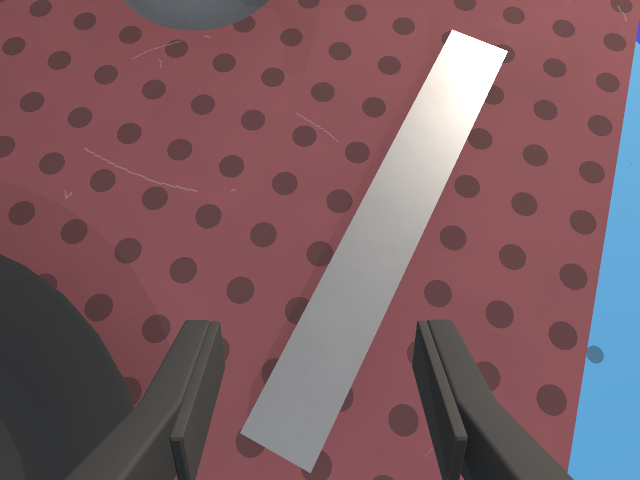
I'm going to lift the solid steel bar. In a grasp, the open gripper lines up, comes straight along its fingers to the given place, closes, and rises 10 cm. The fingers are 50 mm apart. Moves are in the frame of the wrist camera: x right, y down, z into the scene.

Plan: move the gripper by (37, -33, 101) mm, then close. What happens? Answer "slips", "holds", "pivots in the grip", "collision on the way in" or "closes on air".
collision on the way in

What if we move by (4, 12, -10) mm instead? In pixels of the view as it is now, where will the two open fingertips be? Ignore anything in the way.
(229, 402) and (437, 401)

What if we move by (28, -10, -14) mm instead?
(330, 312) and (545, 312)

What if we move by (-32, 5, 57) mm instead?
(172, 323) and (302, 323)

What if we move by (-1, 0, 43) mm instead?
(247, 316) and (387, 316)

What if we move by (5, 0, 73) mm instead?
(271, 304) and (390, 304)

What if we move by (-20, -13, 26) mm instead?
(177, 284) and (334, 284)

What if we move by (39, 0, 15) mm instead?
(365, 332) and (535, 332)
